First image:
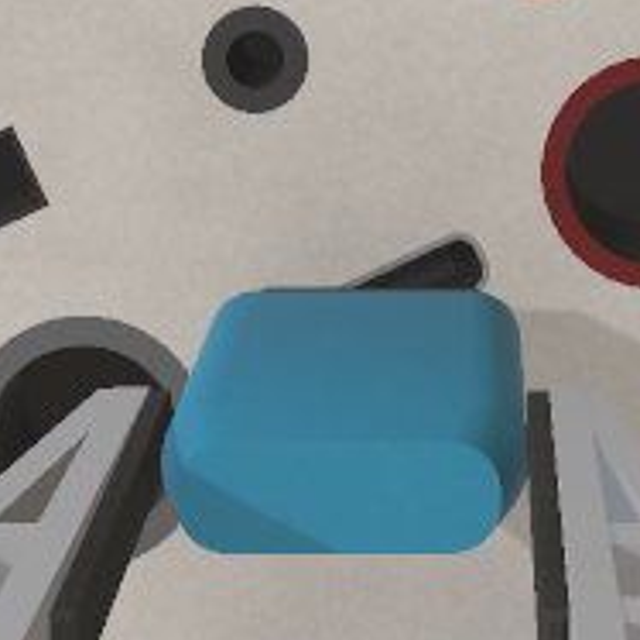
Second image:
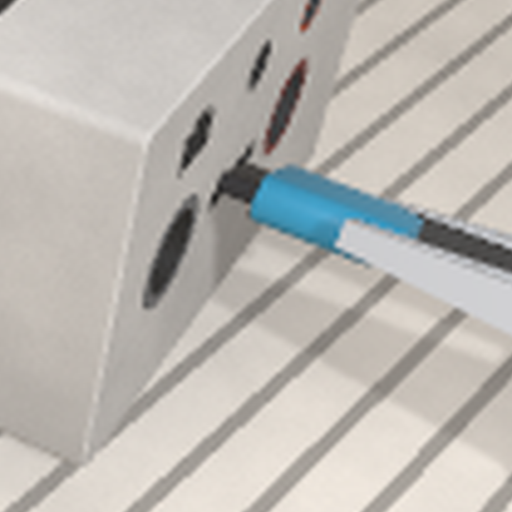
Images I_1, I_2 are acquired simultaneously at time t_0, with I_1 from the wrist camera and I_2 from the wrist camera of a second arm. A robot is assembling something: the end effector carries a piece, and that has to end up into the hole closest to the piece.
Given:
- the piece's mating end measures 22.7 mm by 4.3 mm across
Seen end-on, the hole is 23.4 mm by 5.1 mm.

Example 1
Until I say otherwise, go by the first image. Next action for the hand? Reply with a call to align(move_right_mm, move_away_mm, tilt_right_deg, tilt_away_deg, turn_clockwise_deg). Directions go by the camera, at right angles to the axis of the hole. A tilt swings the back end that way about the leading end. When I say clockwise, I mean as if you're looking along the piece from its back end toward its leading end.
align(0.0, 0.0, 0, 0, -25)
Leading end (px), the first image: [370, 308]
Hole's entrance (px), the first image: [370, 307]
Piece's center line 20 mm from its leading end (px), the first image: [356, 391]
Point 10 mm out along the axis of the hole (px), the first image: [363, 346]
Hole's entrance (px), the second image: [231, 175]
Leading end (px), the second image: [232, 176]
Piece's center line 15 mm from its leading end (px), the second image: [297, 201]
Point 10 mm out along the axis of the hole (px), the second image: [274, 192]
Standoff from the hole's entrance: 0.1 mm
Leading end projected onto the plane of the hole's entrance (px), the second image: [231, 176]
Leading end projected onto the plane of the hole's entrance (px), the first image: [370, 308]

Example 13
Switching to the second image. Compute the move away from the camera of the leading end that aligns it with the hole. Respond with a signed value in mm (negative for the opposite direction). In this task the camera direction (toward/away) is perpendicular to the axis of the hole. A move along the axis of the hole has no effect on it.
0.0
